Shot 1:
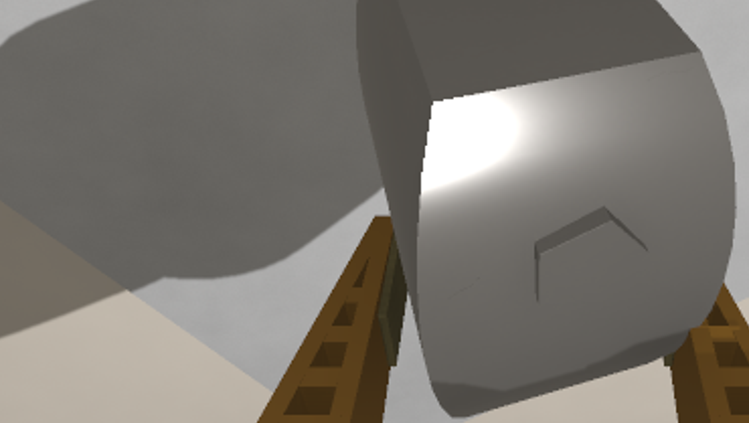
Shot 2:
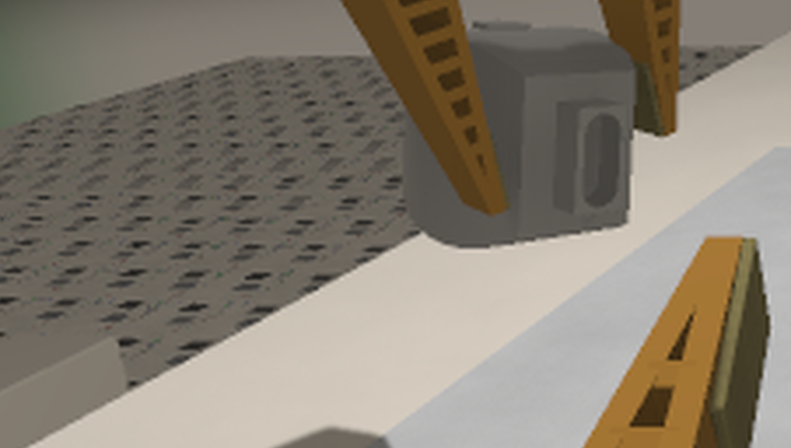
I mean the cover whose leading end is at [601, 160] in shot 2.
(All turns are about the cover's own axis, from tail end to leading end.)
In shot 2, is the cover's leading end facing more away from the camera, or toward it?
toward
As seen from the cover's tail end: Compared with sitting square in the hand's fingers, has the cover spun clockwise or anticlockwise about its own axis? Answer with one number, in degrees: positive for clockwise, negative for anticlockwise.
-18
